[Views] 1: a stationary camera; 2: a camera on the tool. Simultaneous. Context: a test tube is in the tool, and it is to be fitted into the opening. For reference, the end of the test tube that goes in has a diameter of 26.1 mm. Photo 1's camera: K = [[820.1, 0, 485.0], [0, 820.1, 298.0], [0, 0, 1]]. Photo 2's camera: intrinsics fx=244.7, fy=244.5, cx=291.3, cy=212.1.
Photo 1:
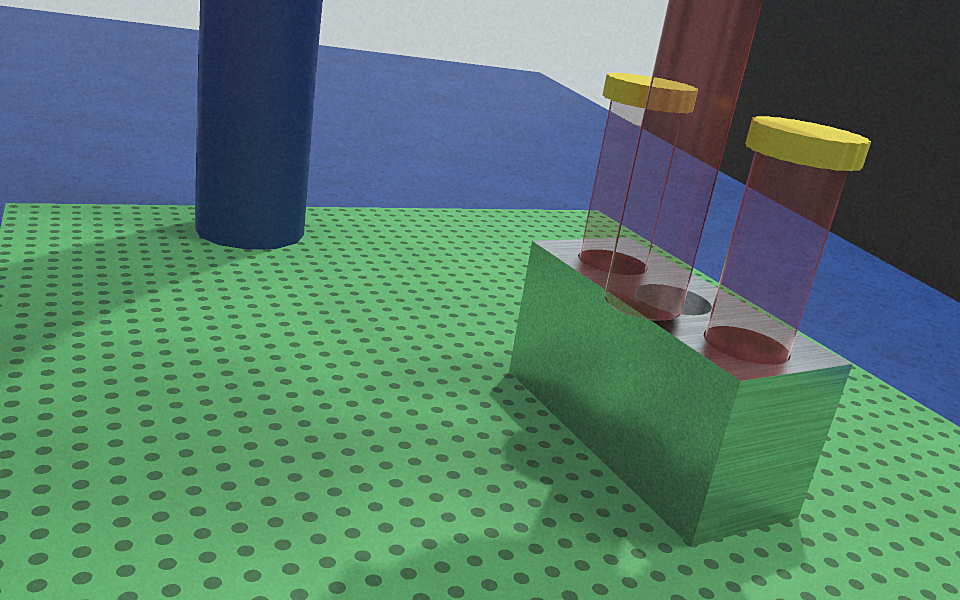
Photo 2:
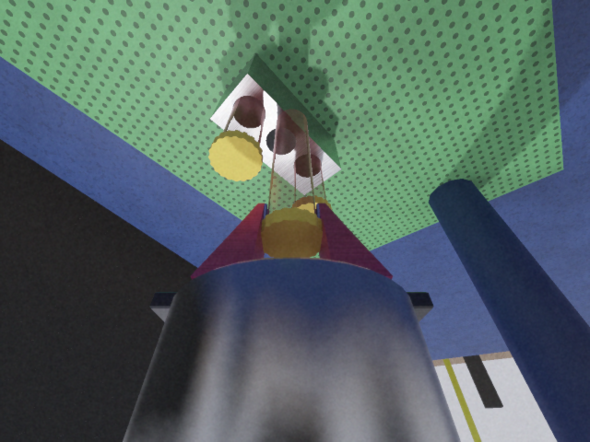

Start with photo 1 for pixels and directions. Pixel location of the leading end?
x=642, y=305

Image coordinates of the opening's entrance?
x=673, y=299

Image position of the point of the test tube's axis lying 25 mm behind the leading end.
x=659, y=234

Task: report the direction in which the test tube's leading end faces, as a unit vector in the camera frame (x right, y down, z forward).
[-0.15, 0.92, 0.38]

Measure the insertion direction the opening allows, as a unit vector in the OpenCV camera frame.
[-0.15, 0.92, 0.38]

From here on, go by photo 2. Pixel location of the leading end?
x=291, y=124

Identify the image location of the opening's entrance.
x=280, y=141

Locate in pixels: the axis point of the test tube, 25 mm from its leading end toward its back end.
x=291, y=139

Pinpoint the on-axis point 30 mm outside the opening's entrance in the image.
x=279, y=161

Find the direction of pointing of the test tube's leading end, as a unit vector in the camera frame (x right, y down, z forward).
[0.00, -0.71, 0.70]

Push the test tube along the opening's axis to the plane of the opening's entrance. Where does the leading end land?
x=291, y=123

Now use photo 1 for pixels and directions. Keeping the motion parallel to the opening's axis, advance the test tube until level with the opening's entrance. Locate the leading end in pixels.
x=641, y=309

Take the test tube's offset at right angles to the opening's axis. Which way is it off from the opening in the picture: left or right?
Left

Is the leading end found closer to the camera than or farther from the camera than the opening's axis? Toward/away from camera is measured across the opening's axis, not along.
Closer

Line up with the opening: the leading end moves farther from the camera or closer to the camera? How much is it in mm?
17 mm farther
